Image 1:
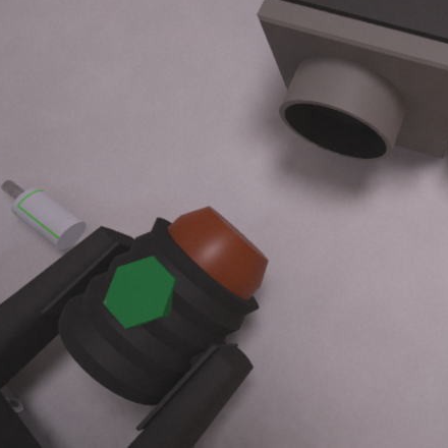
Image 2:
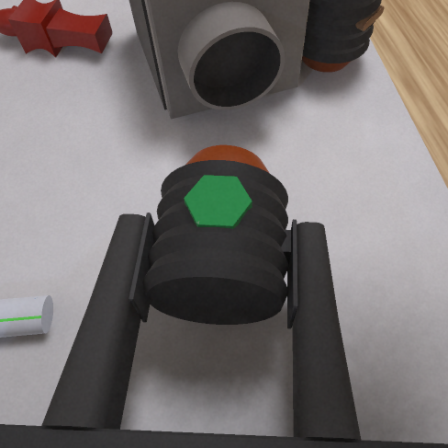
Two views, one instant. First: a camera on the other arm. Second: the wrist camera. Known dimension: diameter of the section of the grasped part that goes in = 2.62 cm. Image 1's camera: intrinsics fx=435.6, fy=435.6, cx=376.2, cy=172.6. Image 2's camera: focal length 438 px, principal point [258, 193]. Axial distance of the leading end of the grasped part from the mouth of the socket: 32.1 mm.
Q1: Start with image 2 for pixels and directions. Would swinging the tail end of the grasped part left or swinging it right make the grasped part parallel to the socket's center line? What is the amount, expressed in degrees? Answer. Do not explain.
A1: Right, 22 degrees

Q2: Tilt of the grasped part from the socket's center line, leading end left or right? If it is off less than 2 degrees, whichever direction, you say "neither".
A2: Right

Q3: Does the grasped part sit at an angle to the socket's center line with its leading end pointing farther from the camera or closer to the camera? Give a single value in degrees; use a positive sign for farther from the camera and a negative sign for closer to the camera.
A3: 7

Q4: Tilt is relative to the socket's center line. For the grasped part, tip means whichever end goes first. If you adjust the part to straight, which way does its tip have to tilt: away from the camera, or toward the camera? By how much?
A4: Toward the camera, 7 degrees

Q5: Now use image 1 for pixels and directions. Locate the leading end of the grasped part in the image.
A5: [239, 233]

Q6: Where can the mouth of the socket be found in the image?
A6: [335, 133]

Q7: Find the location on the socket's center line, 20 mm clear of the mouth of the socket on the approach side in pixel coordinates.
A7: [307, 203]

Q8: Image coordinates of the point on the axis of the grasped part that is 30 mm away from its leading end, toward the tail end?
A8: [144, 329]

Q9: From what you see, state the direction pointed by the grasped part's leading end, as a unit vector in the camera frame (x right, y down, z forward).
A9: [0.66, -0.71, 0.25]

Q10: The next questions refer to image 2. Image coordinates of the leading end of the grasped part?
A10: [227, 169]

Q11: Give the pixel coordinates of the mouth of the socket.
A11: [238, 72]

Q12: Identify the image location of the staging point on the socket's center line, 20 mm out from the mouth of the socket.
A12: [261, 117]

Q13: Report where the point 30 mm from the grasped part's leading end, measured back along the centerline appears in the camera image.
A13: [218, 272]

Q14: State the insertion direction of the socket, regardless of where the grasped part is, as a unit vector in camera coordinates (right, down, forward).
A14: [-0.36, -0.78, 0.51]

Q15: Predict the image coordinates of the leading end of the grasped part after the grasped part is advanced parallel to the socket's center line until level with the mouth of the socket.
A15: [194, 90]

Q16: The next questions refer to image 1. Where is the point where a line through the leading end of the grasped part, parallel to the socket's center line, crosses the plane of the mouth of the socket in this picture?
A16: [287, 123]

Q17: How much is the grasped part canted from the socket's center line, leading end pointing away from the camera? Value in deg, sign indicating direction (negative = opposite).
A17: -7
